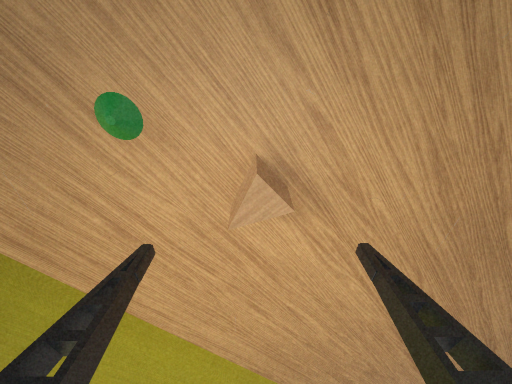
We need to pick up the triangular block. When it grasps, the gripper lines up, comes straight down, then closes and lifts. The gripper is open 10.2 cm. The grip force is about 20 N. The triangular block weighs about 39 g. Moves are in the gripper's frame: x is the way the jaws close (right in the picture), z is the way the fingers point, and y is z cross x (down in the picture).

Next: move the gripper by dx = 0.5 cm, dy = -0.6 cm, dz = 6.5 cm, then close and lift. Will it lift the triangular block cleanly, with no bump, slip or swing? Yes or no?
No

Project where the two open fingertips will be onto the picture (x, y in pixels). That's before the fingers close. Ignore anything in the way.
[194, 178] and [327, 178]

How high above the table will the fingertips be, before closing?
4.7 cm

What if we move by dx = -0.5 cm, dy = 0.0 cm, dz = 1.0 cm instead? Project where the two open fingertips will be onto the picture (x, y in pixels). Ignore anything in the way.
[152, 235] and [339, 234]

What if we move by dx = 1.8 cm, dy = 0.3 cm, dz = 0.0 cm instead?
[191, 252] and [390, 251]

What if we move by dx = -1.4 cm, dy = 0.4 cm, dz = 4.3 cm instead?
[162, 205] and [308, 204]

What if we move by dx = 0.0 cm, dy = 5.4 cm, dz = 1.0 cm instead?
[181, 292] and [329, 291]
